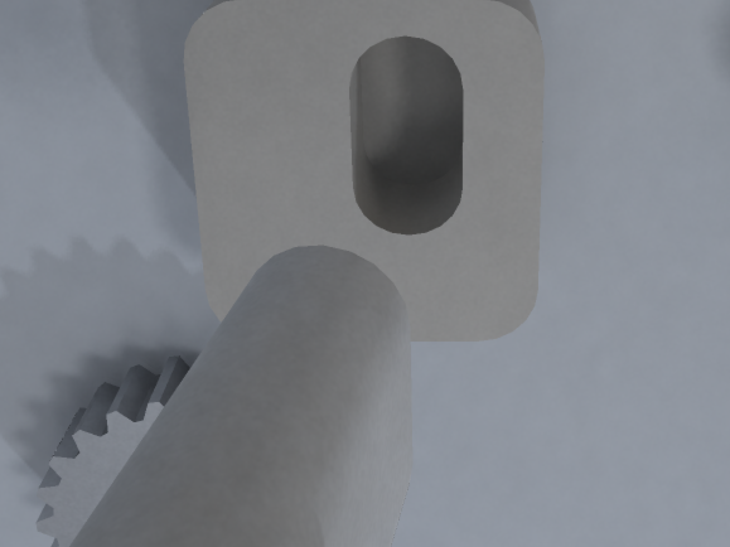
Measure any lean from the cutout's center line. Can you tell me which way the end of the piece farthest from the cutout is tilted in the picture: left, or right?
Left
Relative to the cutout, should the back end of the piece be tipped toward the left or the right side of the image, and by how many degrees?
Toward the right side, 9 degrees
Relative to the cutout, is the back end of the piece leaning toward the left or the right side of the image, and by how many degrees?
Toward the left side, 9 degrees
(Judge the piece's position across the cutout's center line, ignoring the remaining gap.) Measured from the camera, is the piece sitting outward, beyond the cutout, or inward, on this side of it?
Outward
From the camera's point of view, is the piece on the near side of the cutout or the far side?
The far side.
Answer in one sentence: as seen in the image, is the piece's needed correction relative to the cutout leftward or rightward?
Its needed correction is rightward.
